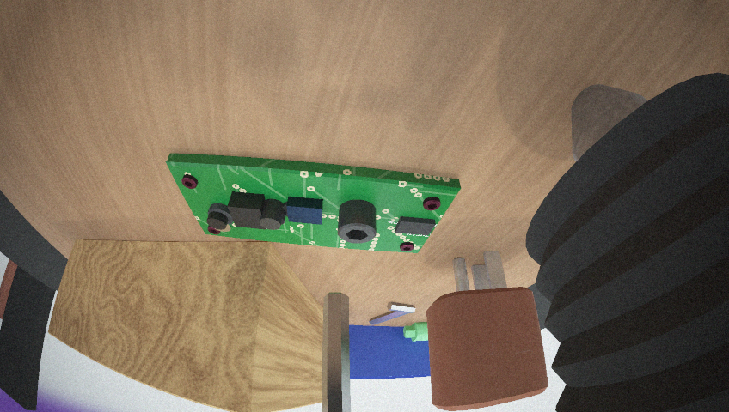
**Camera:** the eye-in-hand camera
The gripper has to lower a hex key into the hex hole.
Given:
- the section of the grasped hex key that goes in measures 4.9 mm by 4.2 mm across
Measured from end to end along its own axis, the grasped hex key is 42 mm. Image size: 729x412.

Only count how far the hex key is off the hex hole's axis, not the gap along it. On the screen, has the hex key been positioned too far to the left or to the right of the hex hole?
It has been positioned too far to the left.

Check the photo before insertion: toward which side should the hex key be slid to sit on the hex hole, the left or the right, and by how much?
The right, 3.9 mm

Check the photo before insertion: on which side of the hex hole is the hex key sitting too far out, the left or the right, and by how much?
The left, 3.9 mm

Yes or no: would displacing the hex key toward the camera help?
No

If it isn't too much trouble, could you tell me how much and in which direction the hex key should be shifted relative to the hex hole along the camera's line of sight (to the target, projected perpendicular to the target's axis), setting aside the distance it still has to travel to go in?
3.3 mm away from the camera

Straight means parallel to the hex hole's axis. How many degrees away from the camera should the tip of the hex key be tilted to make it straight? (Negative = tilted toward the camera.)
-4°

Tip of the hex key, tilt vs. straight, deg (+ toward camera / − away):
-4°

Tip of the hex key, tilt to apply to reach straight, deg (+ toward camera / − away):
4°

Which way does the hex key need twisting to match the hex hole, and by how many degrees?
Clockwise, 10°

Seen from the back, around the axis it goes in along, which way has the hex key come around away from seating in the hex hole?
Counterclockwise

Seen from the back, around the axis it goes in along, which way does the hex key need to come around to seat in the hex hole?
Clockwise

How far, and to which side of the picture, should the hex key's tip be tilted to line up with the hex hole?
2° to the right
